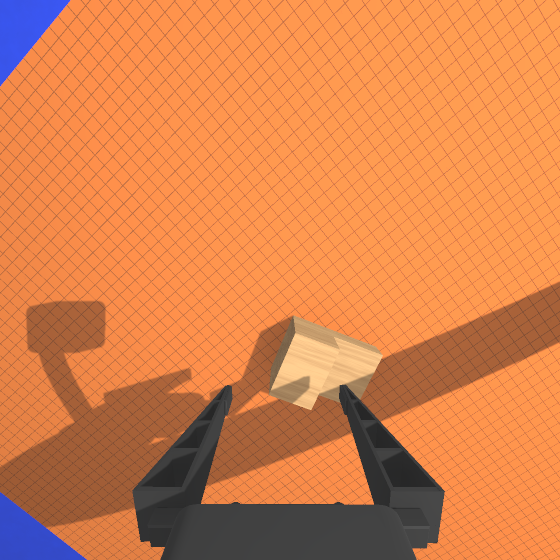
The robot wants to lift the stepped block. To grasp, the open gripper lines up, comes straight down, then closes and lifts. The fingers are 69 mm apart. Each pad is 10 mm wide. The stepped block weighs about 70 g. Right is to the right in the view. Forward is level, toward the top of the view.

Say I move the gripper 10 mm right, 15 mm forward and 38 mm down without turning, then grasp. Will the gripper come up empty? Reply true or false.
false

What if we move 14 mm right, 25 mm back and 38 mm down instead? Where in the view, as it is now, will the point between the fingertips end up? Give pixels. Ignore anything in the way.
(301, 389)

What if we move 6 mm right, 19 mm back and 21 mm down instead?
(293, 396)

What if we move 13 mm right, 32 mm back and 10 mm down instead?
(302, 423)

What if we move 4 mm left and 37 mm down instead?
(279, 361)
